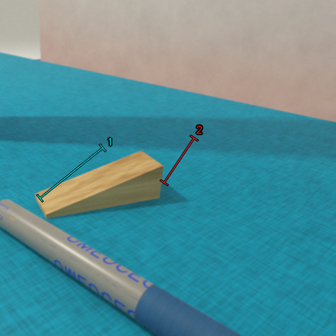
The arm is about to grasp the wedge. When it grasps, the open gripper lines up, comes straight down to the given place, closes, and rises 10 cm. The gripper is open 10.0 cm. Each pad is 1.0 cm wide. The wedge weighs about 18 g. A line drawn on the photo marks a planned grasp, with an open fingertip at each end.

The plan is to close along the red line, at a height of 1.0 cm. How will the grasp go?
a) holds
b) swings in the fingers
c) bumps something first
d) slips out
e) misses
c
